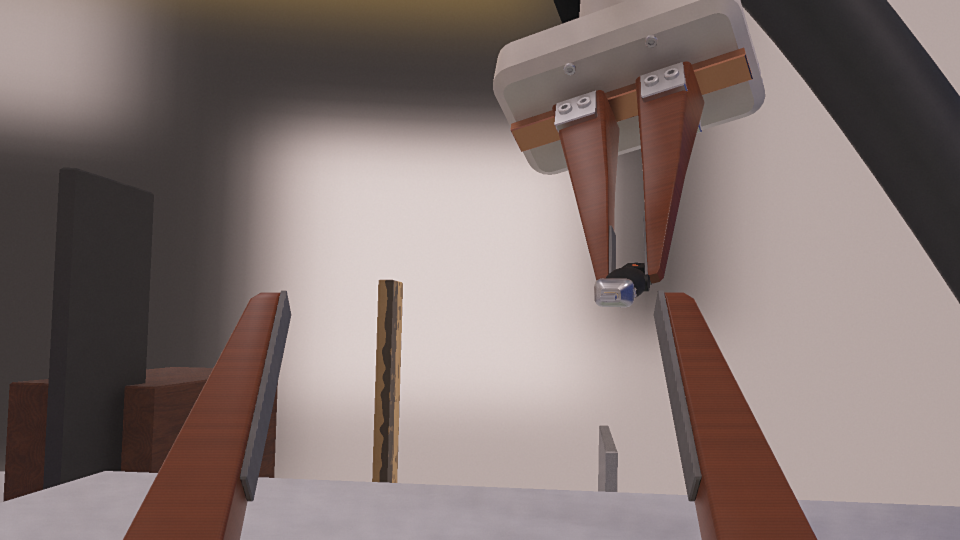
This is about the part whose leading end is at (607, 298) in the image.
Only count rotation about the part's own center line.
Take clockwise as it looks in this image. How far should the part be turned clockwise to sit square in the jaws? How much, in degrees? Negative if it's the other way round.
-15.2
